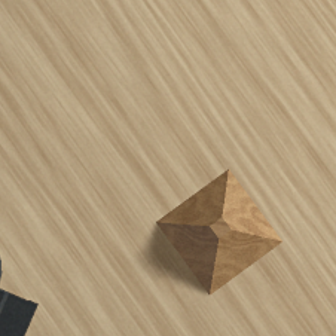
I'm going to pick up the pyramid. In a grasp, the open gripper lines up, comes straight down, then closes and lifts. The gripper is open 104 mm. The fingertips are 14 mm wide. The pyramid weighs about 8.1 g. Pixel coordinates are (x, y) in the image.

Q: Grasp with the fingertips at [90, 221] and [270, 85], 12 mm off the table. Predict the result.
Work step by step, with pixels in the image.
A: Way in: clear.
Between the pads: nothing. They close 21 mm to the side of it.
Answer: The fingers miss it, and close on air.
